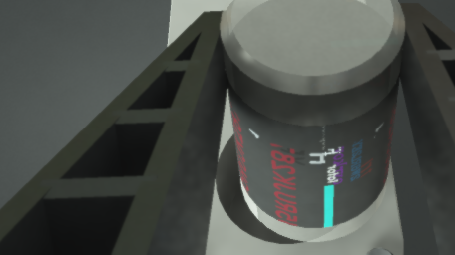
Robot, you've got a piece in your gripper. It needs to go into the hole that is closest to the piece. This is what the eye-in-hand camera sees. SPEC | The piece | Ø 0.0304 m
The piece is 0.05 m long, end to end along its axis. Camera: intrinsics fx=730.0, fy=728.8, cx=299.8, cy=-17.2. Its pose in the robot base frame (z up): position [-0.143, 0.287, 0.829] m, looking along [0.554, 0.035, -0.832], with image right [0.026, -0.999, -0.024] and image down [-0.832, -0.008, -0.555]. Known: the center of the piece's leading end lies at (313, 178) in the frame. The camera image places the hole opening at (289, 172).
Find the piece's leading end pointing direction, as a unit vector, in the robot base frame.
[-0.22, 0.00, -0.98]

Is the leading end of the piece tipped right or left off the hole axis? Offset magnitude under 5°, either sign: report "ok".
ok

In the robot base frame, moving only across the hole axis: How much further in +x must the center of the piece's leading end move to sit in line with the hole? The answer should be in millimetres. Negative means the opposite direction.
2.6

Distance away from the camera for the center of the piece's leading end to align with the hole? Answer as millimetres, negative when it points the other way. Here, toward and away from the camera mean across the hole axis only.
3.2

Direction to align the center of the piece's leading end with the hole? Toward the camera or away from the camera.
away

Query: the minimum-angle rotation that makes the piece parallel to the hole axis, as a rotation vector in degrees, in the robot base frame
[-1, -3, 0]

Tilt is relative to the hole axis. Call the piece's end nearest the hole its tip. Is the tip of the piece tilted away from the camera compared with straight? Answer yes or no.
no

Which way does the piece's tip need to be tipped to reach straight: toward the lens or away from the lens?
Away from the lens, by 3°.

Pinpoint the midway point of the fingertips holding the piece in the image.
(311, 32)

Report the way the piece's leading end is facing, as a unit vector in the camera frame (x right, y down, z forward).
[0.02, 0.72, 0.69]

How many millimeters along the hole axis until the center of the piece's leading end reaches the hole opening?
2.5 mm

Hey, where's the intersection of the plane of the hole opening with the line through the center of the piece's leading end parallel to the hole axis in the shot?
(314, 184)

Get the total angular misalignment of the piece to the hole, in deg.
3
